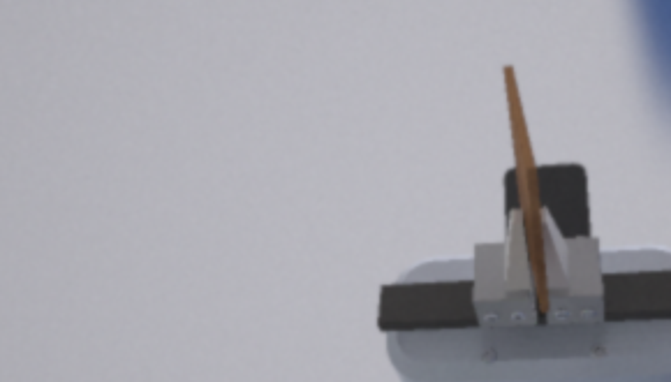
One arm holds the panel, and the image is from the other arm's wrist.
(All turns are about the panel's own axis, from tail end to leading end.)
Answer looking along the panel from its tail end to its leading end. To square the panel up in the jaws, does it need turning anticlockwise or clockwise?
anticlockwise
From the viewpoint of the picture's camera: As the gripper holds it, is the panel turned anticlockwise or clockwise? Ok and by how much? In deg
anticlockwise, 9°
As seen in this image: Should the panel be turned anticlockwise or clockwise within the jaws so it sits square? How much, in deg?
clockwise, 9°
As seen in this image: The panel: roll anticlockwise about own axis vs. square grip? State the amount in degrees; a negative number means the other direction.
+9
